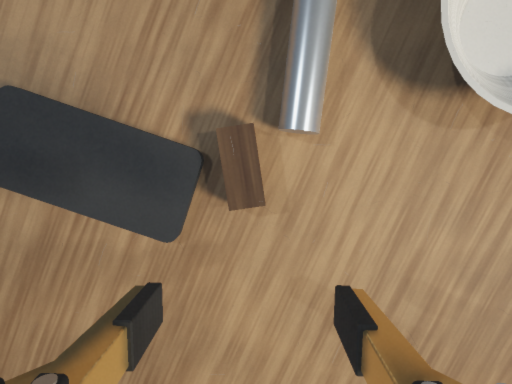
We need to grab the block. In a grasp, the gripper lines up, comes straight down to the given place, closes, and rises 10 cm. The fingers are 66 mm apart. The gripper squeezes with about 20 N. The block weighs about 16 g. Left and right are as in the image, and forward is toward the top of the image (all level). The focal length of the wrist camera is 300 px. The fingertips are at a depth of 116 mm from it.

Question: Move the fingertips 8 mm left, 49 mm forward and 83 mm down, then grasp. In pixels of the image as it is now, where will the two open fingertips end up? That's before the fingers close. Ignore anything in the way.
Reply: (190, 167) and (293, 168)

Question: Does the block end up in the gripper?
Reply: Yes

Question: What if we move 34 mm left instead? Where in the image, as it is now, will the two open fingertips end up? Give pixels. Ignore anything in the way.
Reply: (76, 301) and (246, 304)

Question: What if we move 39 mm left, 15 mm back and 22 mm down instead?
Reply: (95, 310) and (236, 313)

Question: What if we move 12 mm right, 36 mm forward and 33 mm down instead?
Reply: (206, 199) and (344, 200)

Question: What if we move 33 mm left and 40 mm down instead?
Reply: (124, 264) and (251, 266)
